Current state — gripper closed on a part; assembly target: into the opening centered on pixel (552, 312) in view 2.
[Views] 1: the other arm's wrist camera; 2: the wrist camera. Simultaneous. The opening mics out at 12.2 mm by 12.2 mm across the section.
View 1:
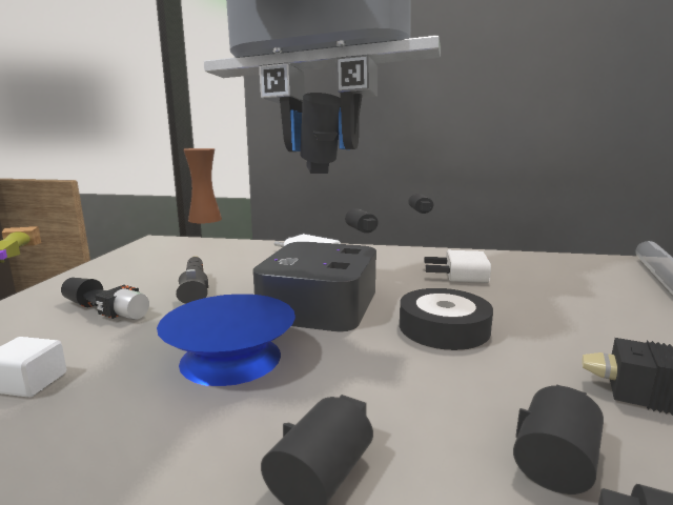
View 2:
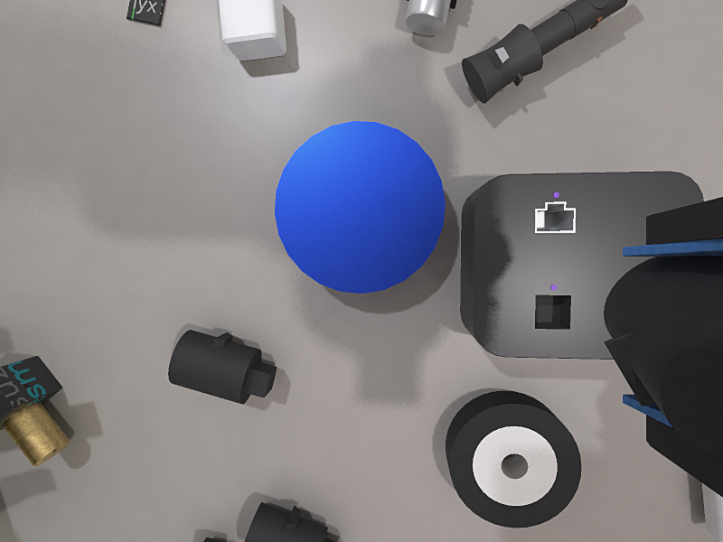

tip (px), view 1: [317, 170]
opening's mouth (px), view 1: [338, 265]
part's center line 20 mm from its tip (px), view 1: [319, 136]
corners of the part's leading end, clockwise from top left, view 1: [307, 167], [323, 166], [327, 173], [310, 173]
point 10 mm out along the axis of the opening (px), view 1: [338, 249]
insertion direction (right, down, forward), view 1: [0.00, 0.96, 0.28]
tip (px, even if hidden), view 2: [658, 294]
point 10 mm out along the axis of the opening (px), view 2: [564, 317]
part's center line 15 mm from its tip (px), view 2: [688, 316]
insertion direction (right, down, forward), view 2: [0.09, -0.06, 0.99]
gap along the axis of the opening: 57.7 mm
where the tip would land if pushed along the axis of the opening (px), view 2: [554, 275]
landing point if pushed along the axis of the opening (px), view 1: [318, 263]
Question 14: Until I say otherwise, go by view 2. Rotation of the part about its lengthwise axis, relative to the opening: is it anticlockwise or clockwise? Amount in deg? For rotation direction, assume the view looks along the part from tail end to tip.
anticlockwise, 31 deg
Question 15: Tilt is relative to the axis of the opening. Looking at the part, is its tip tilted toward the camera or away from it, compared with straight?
away
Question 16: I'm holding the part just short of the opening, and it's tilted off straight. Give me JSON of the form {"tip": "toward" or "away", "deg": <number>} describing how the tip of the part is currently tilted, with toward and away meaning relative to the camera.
{"tip": "away", "deg": 11}
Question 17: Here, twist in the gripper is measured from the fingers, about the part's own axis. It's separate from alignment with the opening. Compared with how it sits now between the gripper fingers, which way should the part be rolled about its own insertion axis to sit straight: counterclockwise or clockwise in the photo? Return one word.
clockwise
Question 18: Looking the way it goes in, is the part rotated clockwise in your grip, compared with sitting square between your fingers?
No
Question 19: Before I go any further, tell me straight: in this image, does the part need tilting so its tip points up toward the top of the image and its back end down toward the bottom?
No
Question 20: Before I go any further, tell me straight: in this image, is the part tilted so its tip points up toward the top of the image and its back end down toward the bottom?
Yes
